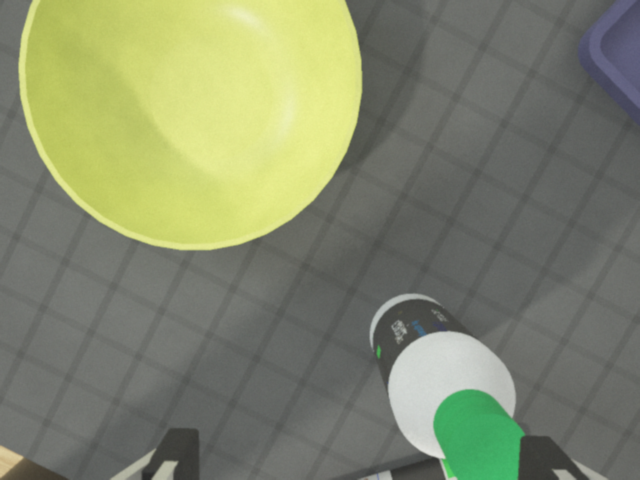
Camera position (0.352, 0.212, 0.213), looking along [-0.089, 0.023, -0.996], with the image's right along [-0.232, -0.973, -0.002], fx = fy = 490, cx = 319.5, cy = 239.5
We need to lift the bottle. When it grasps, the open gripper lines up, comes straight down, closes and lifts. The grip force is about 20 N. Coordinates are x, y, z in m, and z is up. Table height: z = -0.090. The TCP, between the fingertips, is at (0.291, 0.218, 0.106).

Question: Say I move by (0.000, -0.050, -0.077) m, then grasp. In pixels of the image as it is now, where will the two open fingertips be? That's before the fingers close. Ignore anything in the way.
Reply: (376, 320) and (566, 324)

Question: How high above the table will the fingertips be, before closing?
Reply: 0.119 m

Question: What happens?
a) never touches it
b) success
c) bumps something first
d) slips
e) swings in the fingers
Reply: a

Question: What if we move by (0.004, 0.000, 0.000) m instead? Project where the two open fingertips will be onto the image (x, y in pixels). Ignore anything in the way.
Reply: (195, 440) and (514, 447)

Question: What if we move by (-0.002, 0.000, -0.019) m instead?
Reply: (219, 426) and (490, 432)

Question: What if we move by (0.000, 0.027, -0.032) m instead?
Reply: (139, 418) and (386, 424)

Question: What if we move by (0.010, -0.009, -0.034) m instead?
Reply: (249, 358) and (495, 363)

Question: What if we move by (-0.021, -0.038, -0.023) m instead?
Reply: (371, 451) and (633, 456)

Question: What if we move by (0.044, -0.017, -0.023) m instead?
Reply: (240, 242) and (512, 248)

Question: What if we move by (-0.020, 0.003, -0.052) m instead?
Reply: (243, 430) and (458, 435)
